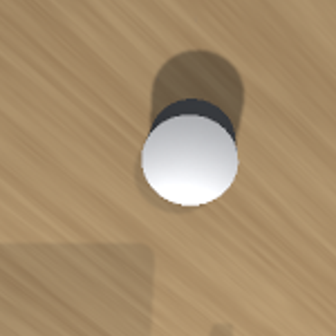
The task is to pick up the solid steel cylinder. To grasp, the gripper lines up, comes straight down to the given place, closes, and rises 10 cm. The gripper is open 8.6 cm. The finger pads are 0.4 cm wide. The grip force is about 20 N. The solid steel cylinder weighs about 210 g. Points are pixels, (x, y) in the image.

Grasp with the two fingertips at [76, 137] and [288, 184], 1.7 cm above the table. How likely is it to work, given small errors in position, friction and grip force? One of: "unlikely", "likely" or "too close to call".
likely
